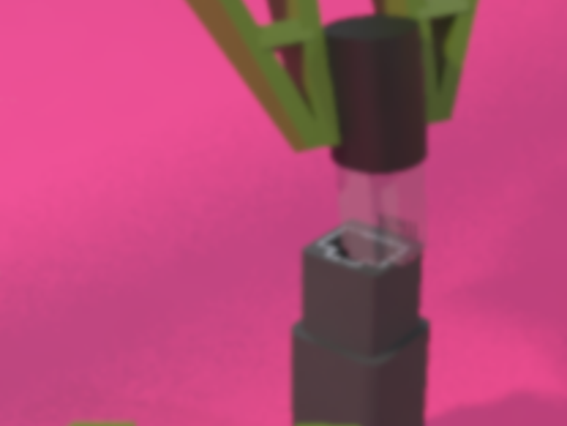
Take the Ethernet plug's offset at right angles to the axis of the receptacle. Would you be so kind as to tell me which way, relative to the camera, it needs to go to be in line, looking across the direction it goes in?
Away from the camera

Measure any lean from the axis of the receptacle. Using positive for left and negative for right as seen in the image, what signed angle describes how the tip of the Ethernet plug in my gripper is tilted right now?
-5.4°

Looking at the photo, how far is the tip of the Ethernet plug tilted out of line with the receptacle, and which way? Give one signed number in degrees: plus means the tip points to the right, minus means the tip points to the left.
5.4°

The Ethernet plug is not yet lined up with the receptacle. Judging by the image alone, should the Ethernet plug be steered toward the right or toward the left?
Toward the left

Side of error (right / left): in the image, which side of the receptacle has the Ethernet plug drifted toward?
Right

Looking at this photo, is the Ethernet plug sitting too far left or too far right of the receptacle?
It's sitting too far right.
